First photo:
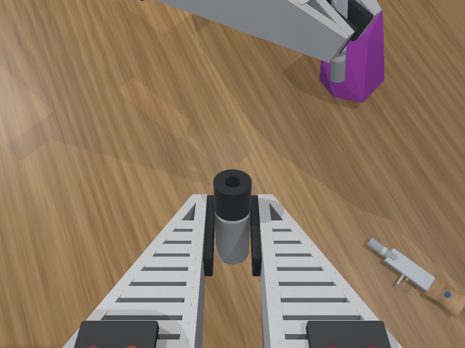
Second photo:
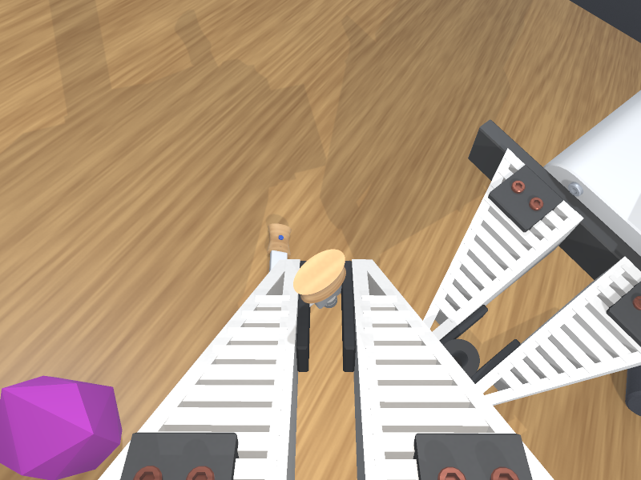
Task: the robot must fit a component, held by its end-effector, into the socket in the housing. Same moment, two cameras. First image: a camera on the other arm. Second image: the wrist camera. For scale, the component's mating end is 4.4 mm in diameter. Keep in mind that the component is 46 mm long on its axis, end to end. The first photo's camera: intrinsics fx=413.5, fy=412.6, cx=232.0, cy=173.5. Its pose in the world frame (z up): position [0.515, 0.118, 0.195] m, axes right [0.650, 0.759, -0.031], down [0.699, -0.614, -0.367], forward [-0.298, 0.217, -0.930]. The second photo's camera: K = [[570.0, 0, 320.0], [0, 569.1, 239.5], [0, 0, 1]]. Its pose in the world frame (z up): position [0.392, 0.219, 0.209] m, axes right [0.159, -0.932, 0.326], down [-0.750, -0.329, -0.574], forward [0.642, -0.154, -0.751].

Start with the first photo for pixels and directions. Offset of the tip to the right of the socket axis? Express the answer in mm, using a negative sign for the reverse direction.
28.6

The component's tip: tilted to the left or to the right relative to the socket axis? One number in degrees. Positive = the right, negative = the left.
8

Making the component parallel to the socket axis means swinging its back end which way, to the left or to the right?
right

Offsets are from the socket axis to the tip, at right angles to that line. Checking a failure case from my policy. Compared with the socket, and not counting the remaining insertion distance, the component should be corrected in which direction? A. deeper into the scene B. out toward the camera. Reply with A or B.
B

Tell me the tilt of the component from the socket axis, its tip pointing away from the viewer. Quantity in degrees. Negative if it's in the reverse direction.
-4
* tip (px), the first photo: [337, 79]
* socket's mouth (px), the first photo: [232, 181]
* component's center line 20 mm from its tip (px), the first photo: [339, 12]
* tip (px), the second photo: [329, 299]
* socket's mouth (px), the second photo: [459, 358]
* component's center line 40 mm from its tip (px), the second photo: [321, 276]
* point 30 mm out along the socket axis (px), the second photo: [479, 337]
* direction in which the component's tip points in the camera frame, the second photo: [0.06, 0.22, 0.97]
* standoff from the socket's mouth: 22.8 mm
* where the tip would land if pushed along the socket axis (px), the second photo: [332, 319]
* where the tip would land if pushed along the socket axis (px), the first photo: [326, 139]

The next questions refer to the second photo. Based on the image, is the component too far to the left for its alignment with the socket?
Yes

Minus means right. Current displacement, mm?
36.8 mm
